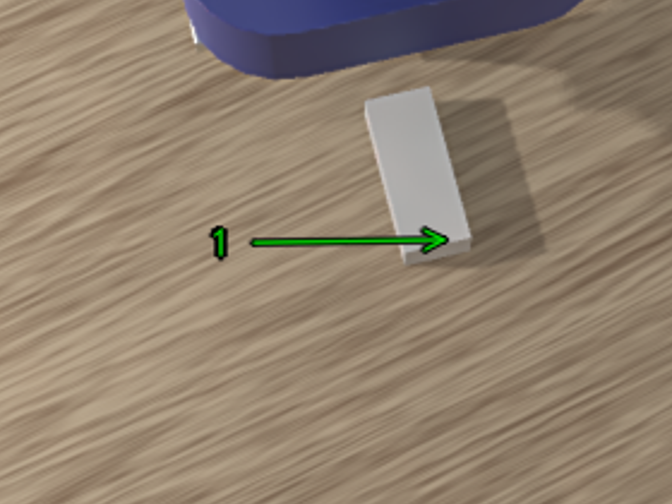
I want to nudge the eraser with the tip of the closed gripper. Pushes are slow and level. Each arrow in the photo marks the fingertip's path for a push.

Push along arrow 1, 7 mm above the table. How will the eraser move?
It slides, and turns counterclockwise by about 35° (seen from above).
